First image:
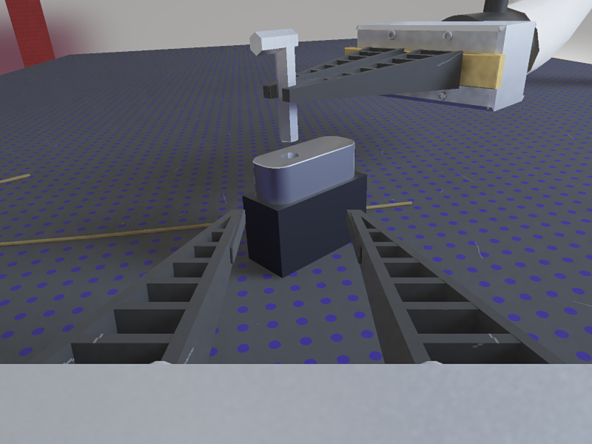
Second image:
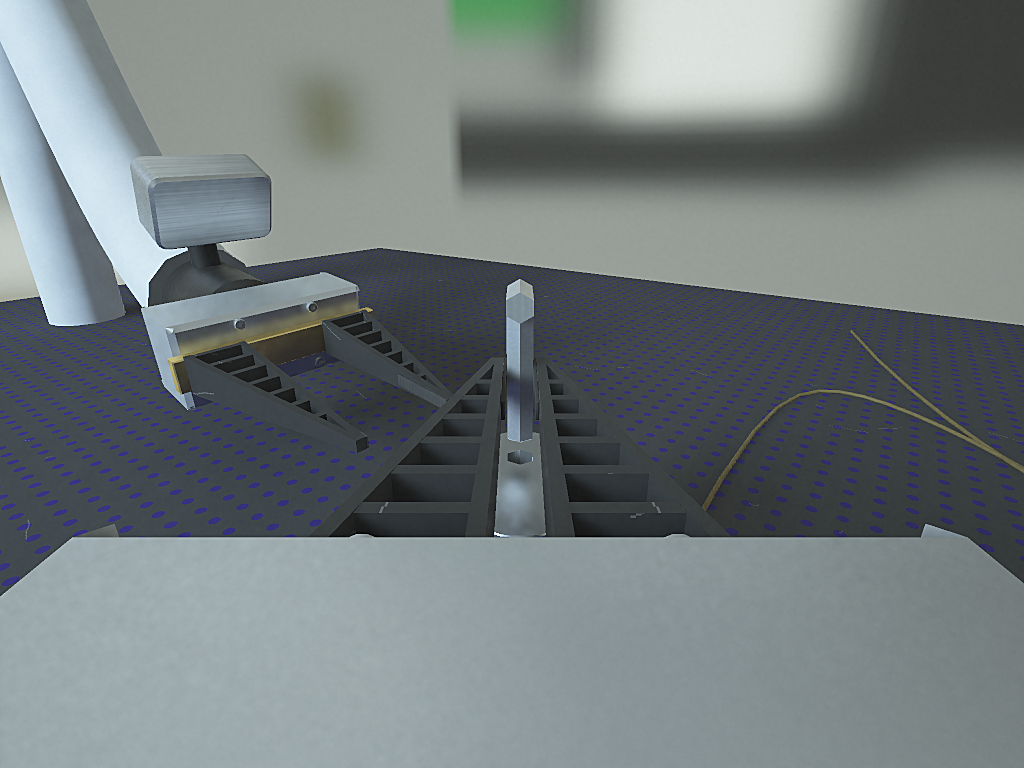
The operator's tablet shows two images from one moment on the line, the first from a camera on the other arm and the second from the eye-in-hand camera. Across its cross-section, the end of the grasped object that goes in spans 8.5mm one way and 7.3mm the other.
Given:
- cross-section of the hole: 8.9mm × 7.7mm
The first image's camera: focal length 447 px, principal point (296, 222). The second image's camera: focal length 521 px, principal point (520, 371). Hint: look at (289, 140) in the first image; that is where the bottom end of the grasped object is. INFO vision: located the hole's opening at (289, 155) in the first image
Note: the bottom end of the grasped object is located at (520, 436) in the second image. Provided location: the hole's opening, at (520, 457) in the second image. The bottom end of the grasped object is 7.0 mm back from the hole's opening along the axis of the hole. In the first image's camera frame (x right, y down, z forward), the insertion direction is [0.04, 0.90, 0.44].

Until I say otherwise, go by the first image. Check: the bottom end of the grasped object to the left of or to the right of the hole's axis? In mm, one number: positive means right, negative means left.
0
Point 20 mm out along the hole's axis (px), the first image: (287, 110)
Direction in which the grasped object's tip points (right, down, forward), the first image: [0.04, 0.90, 0.44]
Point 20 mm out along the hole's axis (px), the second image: (520, 396)
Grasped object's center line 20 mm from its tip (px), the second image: (520, 374)
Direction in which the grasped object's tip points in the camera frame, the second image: [0.00, 0.93, 0.36]
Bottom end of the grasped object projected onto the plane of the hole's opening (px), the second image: (520, 457)
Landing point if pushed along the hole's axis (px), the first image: (289, 155)

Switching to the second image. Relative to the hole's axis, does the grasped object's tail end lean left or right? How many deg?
0°
